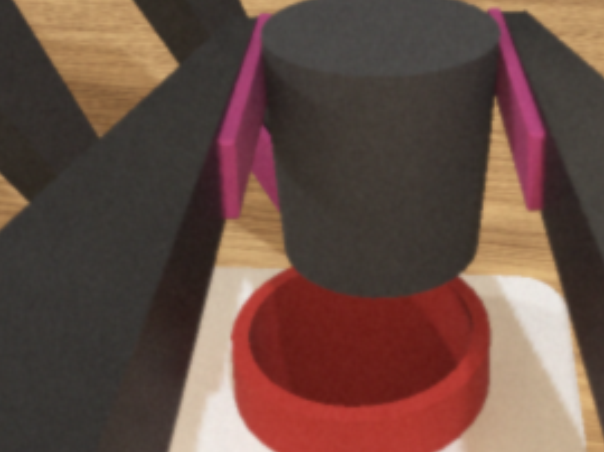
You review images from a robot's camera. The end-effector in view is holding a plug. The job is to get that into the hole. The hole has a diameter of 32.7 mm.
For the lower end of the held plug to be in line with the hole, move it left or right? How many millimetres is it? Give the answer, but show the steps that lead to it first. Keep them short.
Bottom at (381,237), hole at (361,325)
Gap along the axis ≈ 10.1 mm
Pushed straight in, it lands at (382,296)
Its miss has a component of 21.9 px right
Scale that way ≈ 6.69 px/mm
Offset = 21.9 / 6.69 = 3.3 mm
Final answer: Left, 3.3 mm
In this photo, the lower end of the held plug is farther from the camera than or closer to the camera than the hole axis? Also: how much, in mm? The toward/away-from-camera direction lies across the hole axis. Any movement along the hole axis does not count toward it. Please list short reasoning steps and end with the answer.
Bottom at (381,237), hole at (361,325)
Gap along the axis ≈ 10.1 mm
Pushed straight in, it lands at (382,296)
Its miss has a component of 27.9 px farther from the camera
Scale that way ≈ 4.26 px/mm
Offset = 27.9 / 4.26 = 6.5 mm
Final answer: Farther, 6.5 mm
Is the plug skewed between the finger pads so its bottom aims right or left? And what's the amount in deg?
Left, 1 deg
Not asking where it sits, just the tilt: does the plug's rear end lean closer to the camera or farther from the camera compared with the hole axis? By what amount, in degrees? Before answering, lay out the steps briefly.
Bottom at (381,237)
30 mm back along its center line: (381,51)
If it were straight, that would be at (378,51)
The difference has a component of 0.0 px closer to the camera
At about 2.69 px/mm, that's 0.0 / 2.69 = 0.0 mm
Its rear end leans asin(0.0 / 30) = 0° that way
Final answer: 0 deg
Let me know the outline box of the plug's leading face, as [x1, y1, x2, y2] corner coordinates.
[284, 187, 477, 298]
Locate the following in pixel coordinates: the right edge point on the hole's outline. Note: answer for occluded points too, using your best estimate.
(472,320)
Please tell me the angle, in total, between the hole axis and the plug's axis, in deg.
1 deg
